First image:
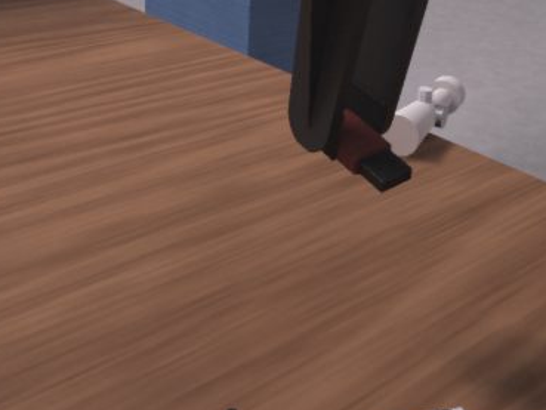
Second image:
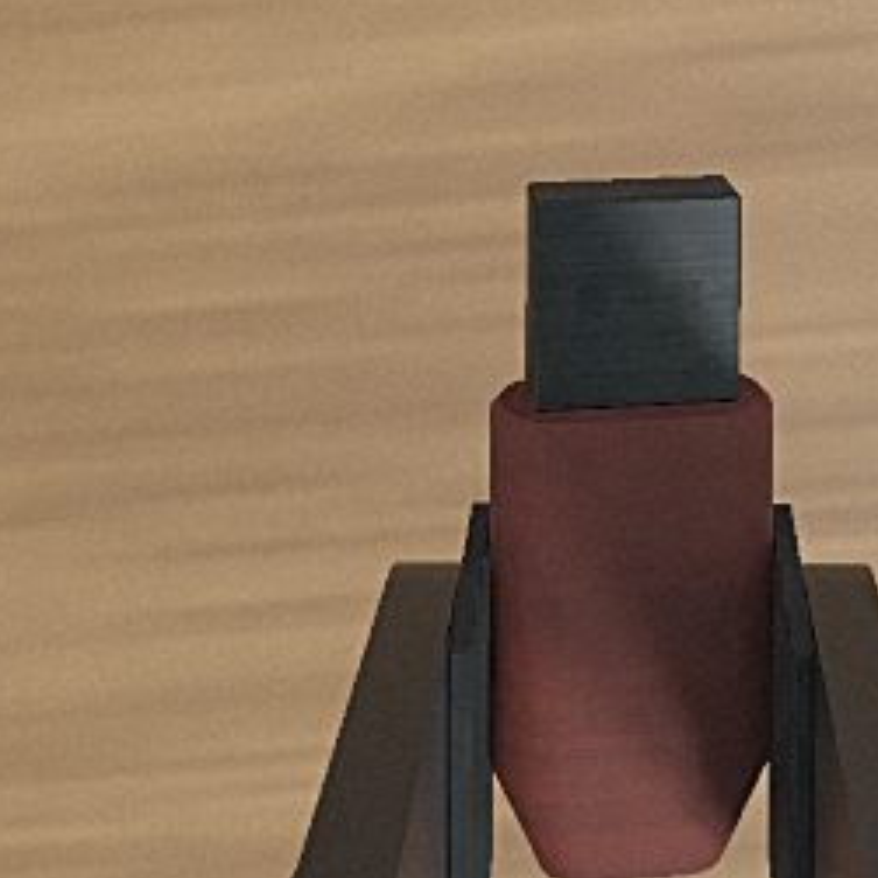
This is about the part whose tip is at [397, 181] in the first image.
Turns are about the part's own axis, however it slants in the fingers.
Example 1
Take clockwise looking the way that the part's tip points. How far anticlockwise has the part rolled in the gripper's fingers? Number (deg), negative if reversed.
-9.4
